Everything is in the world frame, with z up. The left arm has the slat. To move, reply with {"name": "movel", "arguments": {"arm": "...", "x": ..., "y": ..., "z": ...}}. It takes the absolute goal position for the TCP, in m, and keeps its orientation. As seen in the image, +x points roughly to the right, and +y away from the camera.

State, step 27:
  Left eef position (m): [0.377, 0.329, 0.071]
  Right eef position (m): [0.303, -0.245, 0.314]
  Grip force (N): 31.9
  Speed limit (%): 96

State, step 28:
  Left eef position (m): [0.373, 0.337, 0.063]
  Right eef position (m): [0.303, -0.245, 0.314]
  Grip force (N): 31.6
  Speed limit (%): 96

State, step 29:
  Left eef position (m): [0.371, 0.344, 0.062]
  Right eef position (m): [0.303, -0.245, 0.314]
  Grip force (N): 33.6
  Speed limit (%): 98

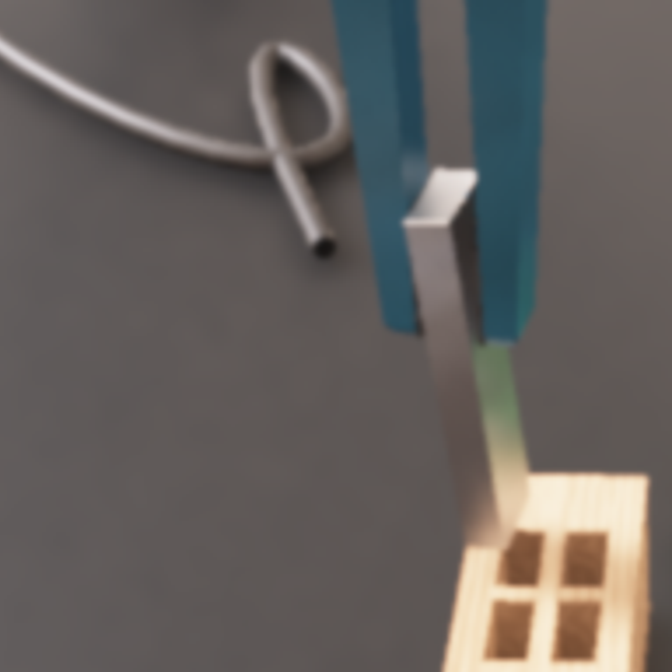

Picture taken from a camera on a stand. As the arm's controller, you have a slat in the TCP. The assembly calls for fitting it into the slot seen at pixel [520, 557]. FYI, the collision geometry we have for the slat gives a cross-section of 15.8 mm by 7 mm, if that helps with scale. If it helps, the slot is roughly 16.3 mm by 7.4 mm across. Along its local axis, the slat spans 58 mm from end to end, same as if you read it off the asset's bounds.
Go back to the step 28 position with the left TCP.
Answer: {"name": "movel", "arguments": {"arm": "left", "x": 0.373, "y": 0.337, "z": 0.063}}
